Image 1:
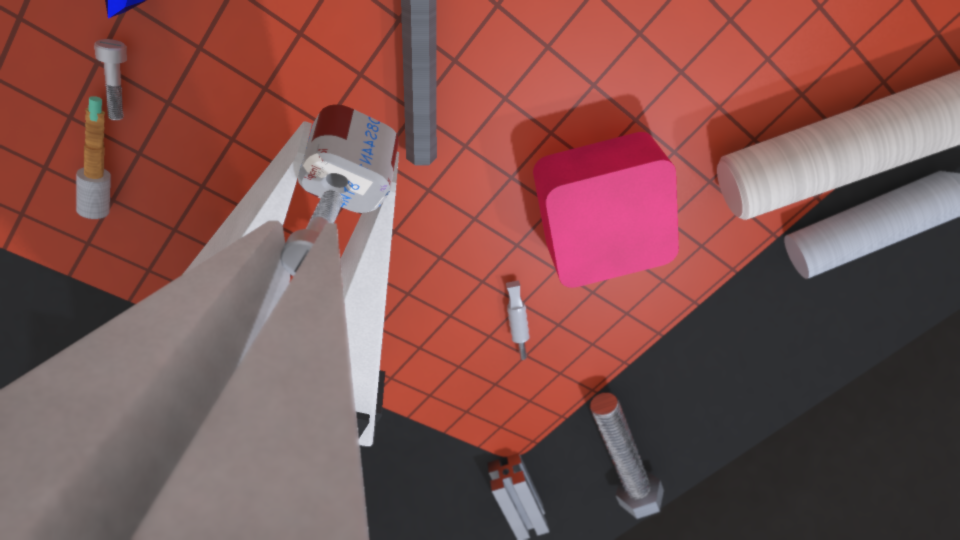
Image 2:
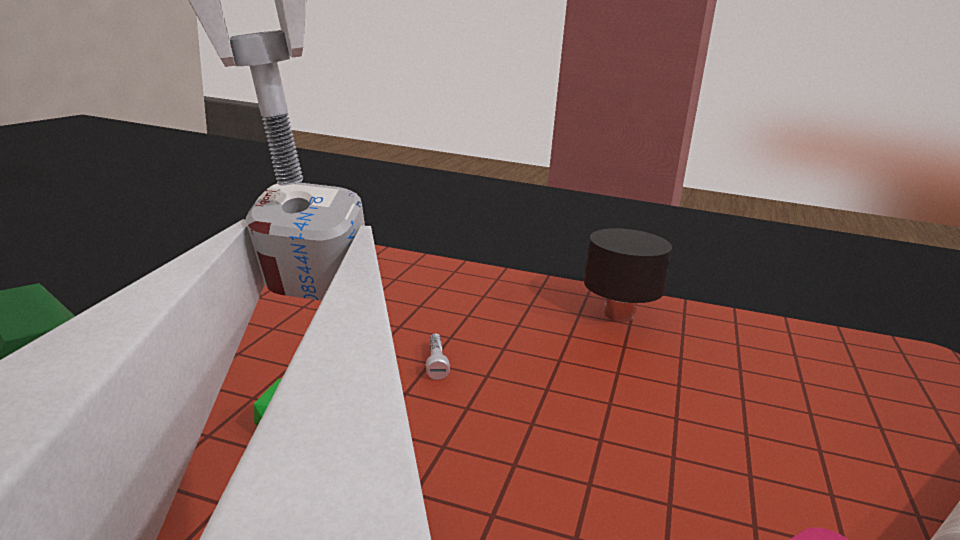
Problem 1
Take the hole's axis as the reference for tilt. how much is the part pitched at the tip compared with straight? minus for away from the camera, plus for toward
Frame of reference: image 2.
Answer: +21°
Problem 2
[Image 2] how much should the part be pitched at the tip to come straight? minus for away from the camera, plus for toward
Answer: -21°
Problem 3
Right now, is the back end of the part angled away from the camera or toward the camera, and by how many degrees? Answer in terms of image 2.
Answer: Away from the camera, 21 degrees
